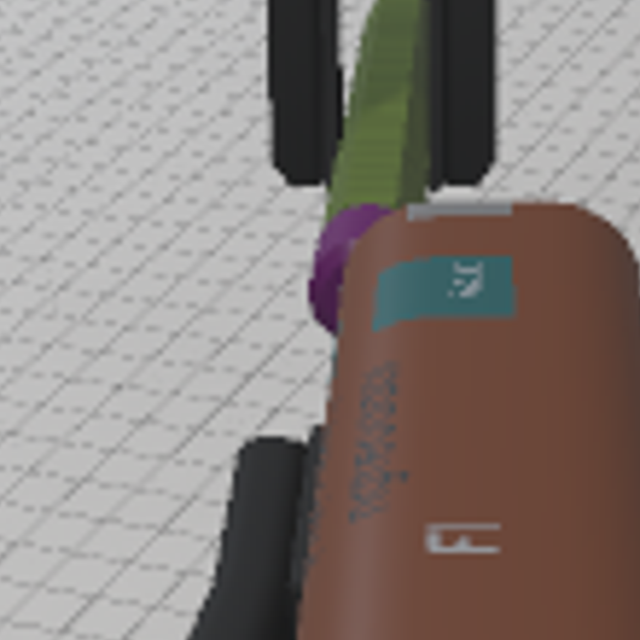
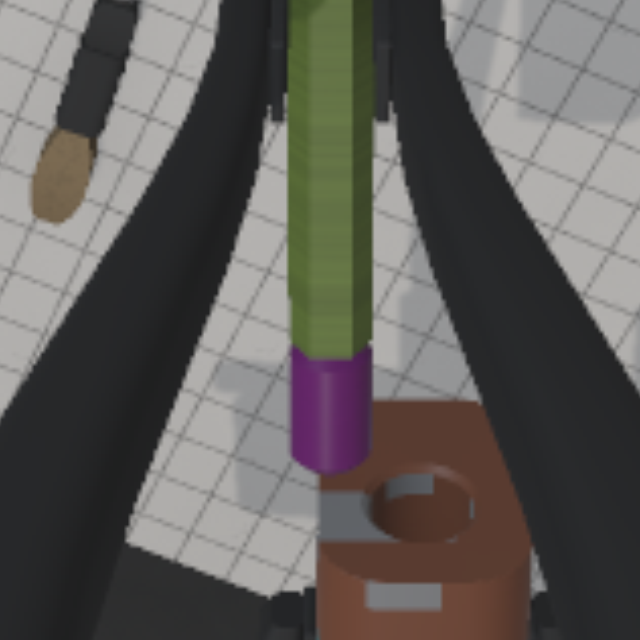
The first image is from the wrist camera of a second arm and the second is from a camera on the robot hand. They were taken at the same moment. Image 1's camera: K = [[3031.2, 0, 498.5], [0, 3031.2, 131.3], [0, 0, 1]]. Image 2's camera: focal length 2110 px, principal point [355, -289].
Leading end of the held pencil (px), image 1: [363, 297]
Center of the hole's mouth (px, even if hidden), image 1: [489, 354]
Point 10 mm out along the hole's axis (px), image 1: [489, 294]
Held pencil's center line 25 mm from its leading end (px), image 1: [376, 202]
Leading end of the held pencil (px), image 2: [330, 458]
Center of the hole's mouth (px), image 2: [421, 502]
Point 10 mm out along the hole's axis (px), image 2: [423, 404]
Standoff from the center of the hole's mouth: 6 mm
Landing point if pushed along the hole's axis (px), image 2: [330, 513]
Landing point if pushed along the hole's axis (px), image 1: [359, 331]
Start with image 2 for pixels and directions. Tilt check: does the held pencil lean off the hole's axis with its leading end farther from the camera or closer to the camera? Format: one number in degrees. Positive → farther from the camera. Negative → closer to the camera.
-6
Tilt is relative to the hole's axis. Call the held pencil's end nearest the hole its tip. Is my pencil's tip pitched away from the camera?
No.
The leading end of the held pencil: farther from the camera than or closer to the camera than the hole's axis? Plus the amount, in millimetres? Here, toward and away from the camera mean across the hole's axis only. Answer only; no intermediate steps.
2 mm closer
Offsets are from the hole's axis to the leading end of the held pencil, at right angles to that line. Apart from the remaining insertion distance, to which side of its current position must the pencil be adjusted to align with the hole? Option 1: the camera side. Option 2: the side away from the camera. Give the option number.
2
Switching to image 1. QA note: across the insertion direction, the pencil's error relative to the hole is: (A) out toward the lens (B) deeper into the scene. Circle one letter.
A
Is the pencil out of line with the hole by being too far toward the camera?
Yes
